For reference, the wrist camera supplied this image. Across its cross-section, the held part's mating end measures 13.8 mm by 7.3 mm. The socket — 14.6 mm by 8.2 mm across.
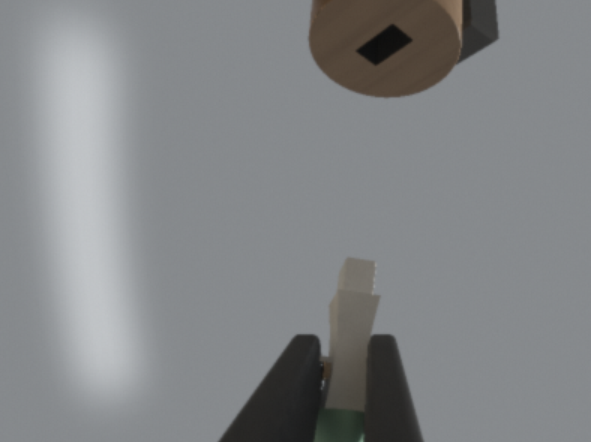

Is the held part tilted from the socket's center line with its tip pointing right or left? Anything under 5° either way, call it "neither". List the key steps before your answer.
Tip at (357,266)
30 mm back along its center line: (344,385)
If it were straight, that would be at (349,384)
The difference has a component of 6.0 px left
At about 4.18 px/mm, that's 6.0 / 4.18 = 1.4 mm
Its tail end leans asin(1.4 / 30) = 3° that way, so its tip points right
Answer: neither
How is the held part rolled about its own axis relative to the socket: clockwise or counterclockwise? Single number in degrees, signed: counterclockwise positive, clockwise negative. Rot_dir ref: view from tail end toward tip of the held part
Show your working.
Across its tip, its midline runs from (343,264) to (370,268)
Matched to the socket, that would run from (346,262) to (367,269)
So it's rolled about 33° counterclockwise
Answer: +33
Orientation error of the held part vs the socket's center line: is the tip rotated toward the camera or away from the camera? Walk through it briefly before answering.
If it were straight, the held part would be seen about 68° from end-on
It's seen about 74° from end-on
Its tail end leans 74 - 68 = 6° away from the camera, so its tip points toward the camera
Answer: Toward
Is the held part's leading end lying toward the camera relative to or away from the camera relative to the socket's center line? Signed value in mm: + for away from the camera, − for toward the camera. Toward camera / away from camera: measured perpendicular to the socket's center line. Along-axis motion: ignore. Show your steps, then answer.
Tip at (357,266), socket at (383,45)
Gap along the axis ≈ 63.5 mm
Pushed straight in, it lands at (370,50)
Its miss has a component of 5.4 px away from the camera
Scale that way ≈ 2.68 px/mm
Offset = 5.4 / 2.68 = 2.0 mm
Answer: +2.0
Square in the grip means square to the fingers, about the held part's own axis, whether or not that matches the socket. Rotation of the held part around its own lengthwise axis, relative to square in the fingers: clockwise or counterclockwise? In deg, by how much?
Clockwise, 11°
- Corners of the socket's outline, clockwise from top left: (354,50), (392,23), (414,40), (375,66)
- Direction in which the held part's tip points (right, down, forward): [0.10, -0.99, 0.14]
